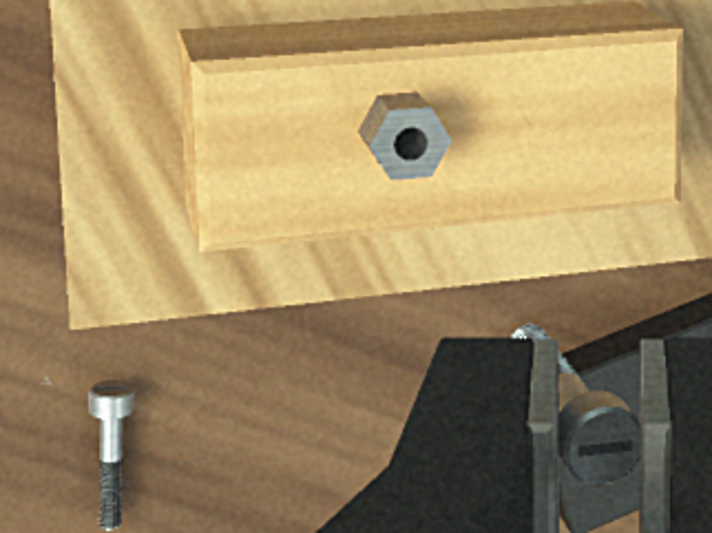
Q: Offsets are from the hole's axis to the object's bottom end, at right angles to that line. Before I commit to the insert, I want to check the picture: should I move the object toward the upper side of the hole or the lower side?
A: Move it toward the upper side in the picture.

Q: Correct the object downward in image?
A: No

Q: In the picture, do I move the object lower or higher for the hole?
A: Move it higher in the picture.

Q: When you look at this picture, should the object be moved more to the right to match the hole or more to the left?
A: left

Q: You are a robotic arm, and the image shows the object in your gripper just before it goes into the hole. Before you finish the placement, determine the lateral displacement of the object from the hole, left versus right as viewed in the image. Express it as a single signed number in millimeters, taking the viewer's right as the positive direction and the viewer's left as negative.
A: +3.1 mm

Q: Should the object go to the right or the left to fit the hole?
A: It should go to the left.
